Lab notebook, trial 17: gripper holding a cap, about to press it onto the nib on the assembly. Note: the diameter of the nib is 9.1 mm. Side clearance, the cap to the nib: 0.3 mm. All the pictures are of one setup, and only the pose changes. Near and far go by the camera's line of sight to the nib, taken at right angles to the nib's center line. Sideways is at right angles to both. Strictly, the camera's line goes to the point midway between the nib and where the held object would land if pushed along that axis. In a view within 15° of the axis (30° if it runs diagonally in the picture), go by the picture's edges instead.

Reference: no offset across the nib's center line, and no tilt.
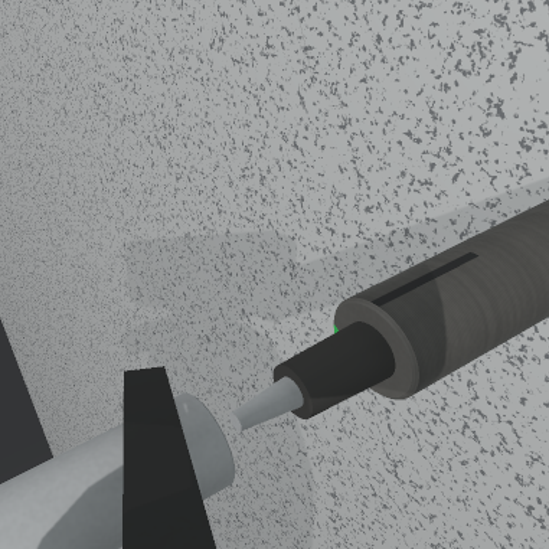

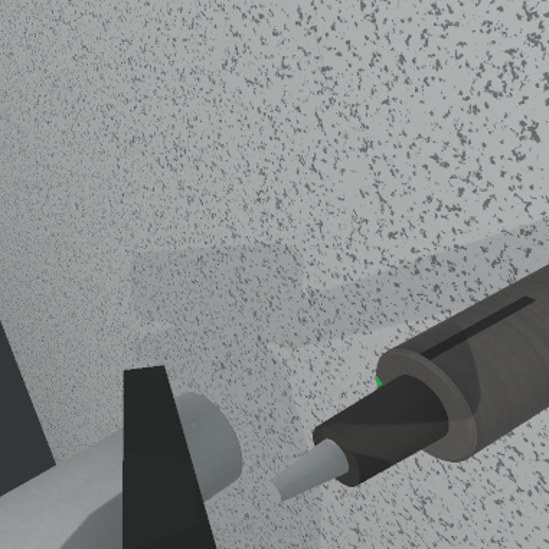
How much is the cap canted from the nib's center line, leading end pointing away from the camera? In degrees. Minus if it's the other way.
10

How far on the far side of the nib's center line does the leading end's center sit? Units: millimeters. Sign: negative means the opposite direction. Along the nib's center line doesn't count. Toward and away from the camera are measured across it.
7.0

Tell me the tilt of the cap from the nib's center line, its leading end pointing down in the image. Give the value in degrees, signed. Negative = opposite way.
-4

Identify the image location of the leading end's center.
[208, 435]

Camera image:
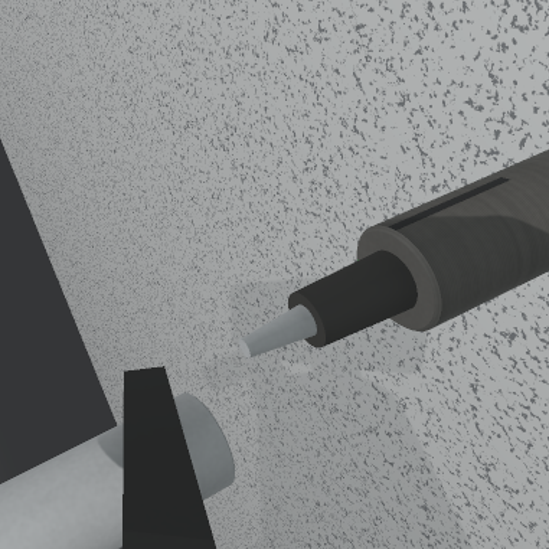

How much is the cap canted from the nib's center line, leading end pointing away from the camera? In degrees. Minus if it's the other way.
6

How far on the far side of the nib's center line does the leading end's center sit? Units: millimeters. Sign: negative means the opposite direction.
5.4

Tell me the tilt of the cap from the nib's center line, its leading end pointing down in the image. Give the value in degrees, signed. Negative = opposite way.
-2

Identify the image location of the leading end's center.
[206, 437]

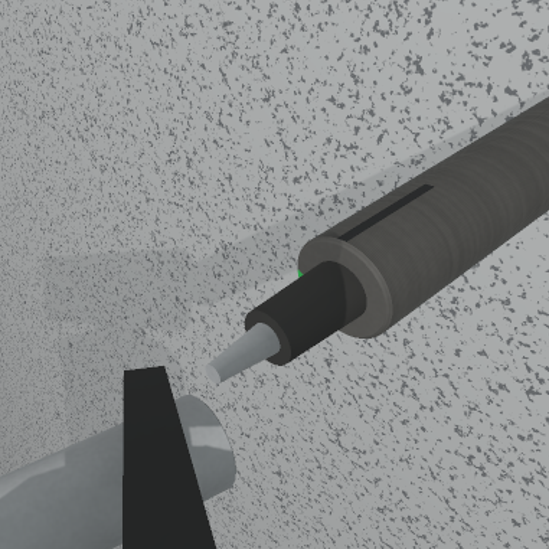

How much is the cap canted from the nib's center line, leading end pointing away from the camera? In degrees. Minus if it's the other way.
0

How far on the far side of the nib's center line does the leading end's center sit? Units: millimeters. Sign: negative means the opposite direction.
9.6

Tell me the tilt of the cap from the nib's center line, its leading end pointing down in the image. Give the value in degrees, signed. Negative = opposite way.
9

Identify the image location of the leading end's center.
[207, 440]

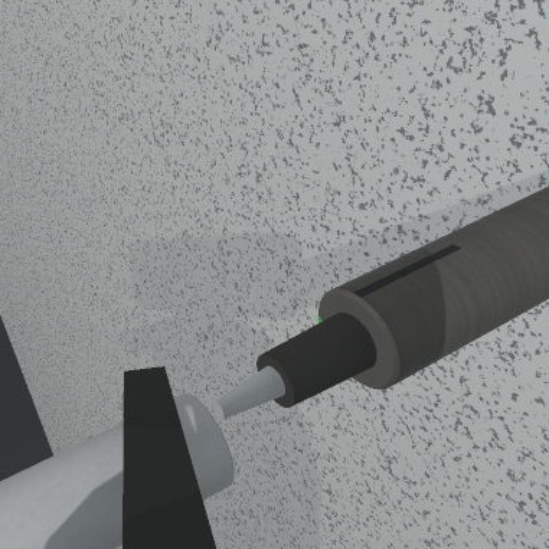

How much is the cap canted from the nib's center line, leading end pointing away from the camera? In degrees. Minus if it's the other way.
0

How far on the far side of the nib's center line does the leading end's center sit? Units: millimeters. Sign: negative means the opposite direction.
-1.2

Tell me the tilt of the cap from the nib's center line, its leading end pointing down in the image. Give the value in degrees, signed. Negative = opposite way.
1

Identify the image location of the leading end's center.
[206, 438]
